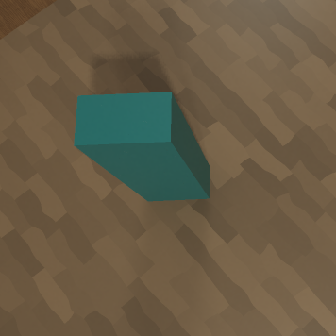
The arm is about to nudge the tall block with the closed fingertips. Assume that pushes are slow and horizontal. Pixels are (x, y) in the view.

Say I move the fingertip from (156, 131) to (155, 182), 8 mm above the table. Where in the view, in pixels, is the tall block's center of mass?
(157, 157)

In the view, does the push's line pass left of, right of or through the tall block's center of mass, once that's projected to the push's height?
Left of it

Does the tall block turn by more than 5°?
Yes
